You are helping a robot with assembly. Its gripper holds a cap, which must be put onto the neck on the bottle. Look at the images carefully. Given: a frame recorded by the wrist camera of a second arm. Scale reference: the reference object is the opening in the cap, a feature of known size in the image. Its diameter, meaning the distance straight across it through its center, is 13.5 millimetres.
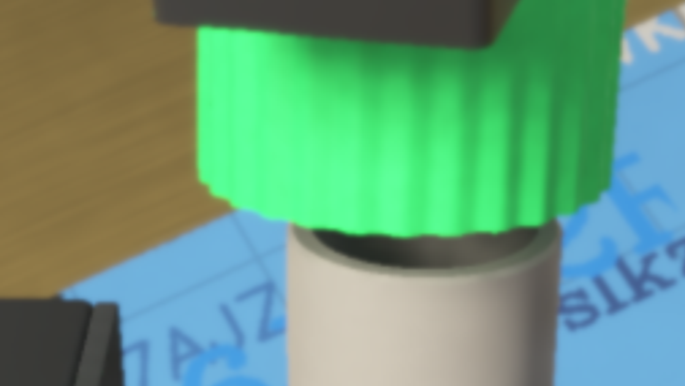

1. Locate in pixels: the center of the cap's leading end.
(404, 170)
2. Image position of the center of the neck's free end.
(424, 224)
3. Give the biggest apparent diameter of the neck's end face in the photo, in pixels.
276 px
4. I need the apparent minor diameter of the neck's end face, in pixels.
104 px
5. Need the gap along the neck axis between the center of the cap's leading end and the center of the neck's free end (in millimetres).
3.4 mm
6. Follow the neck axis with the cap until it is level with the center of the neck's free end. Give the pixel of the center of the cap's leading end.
(403, 239)
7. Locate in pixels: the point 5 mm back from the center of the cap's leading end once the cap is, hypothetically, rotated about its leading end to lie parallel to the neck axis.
(406, 64)
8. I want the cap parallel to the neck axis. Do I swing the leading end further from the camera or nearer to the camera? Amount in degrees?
Further, 4.0°
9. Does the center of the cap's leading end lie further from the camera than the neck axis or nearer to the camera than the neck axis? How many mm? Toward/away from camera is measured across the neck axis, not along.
Nearer, 1.8 mm
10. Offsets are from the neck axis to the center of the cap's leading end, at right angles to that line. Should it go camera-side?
No.
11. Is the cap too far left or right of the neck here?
left
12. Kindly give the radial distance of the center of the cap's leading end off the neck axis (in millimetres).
2.1 mm
